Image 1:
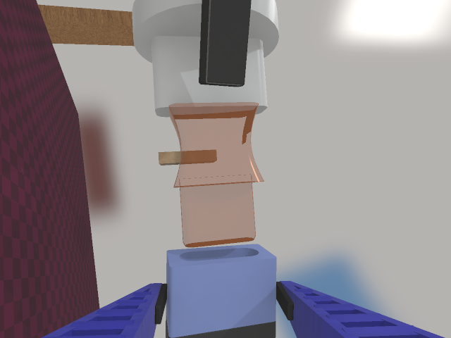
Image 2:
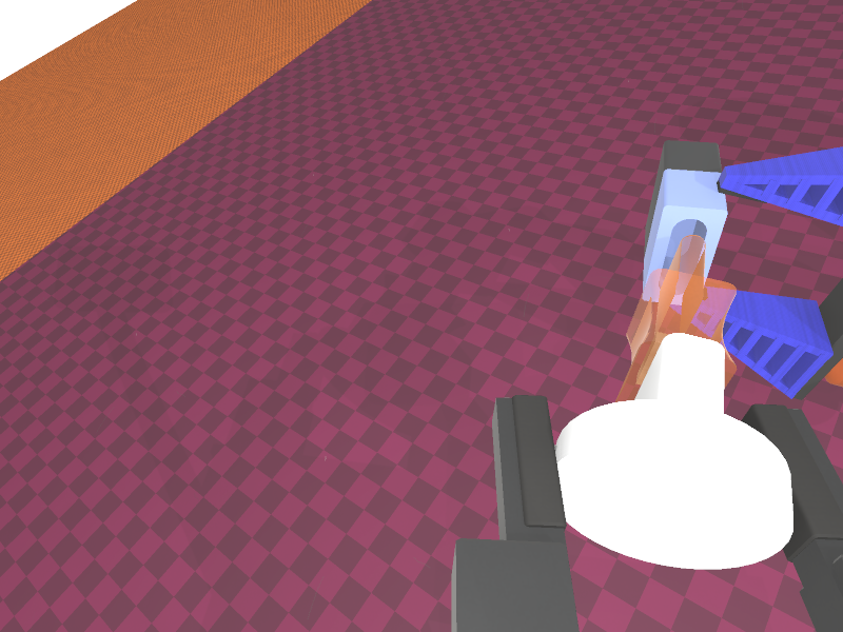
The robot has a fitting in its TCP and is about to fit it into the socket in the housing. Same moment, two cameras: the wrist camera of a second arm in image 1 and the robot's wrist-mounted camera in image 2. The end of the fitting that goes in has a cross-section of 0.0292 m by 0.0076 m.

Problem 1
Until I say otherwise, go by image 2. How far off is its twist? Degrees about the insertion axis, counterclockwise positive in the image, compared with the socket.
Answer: -6
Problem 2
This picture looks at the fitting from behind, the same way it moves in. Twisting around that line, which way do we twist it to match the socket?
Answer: Counterclockwise.
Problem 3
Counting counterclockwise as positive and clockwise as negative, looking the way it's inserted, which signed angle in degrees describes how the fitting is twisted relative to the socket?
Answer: -6°
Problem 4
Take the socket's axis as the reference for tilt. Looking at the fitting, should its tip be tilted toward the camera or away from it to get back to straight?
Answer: away
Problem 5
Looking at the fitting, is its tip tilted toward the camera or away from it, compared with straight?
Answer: toward
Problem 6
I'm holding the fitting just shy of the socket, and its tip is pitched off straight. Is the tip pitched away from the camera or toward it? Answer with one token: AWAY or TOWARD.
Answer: TOWARD
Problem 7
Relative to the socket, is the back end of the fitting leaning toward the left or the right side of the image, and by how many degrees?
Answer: Toward the left side, 4 degrees
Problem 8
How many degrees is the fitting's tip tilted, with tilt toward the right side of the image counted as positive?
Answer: 4°
